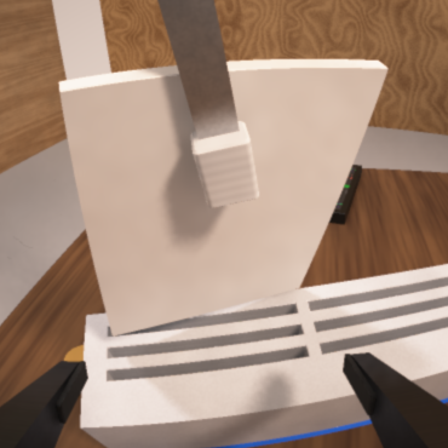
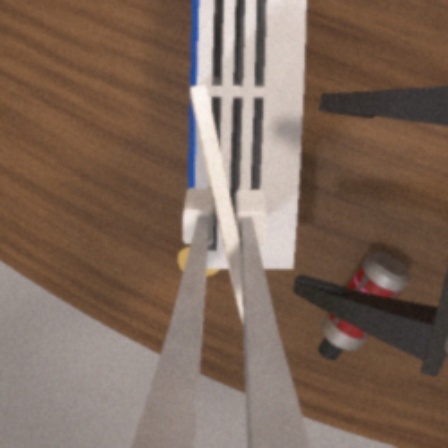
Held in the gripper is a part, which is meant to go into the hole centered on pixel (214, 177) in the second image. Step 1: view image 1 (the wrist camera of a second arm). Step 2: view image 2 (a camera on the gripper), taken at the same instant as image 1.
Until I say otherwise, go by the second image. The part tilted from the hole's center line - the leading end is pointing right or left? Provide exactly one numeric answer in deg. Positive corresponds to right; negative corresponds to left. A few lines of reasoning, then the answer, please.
Leading end at [212, 174]
50 mm back along its center line: [219, 195]
If it were straight, that would be at [212, 218]
The difference has a component of 6.7 px right
At about 3.23 px/mm, that's 6.7 / 3.23 = 2.1 mm
Its rear end leans asin(2.1 / 50) = 2° that way, so its leading end points left
So: -2
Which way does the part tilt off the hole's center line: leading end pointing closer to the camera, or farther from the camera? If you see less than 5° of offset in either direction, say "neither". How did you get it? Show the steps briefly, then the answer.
Leading end at [212, 174]
50 mm back along its center line: [219, 195]
If it were straight, that would be at [212, 218]
The difference has a component of 22.4 px closer to the camera
At about 2.97 px/mm, that's 22.4 / 2.97 = 7.5 mm
Its rear end leans asin(7.5 / 50) = 9° that way, so its leading end points farther from the camera
So: Farther
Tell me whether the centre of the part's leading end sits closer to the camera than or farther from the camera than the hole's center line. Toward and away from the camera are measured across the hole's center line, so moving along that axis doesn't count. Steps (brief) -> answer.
The second image: leading end at [212, 174], hole at [214, 177]
The first image: leading end at [209, 307], hole at [201, 321]
Let g be the gap along the axis, d the offset away from the second image's camera, and s the offset to the right in the second image
s ≈ -0.9 mm
In the second image it looks -1.4 mm out along the axis: 0.29 g + 0.96 d + 0.01 s = -1.4
In the first image it looks 4.0 mm out along the axis: 0.5 g + 0.02 d - 0.86 s = 4.0
Solving: g = 6.6 mm, d = -3.4 mm
So: Closer
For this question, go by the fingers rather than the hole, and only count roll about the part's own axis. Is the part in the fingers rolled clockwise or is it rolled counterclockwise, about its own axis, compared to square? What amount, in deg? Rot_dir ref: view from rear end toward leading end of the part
14° counterclockwise
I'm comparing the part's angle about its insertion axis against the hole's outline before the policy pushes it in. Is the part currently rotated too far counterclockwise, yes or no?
Yes.
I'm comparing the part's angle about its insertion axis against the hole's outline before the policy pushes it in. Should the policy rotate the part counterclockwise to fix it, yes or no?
No.
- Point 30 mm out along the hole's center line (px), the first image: [192, 269]
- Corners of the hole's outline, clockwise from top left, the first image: [107, 326], [295, 303], [298, 312], [107, 336]
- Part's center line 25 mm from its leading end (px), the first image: [216, 263]
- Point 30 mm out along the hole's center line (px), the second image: [215, 201]
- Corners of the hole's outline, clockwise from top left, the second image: [211, 96], [221, 97], [217, 251], [207, 251]
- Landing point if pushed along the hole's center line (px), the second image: [212, 169]
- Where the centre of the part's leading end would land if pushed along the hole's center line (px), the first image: [211, 317]
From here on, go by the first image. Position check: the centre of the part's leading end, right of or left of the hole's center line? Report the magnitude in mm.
3.4 mm right
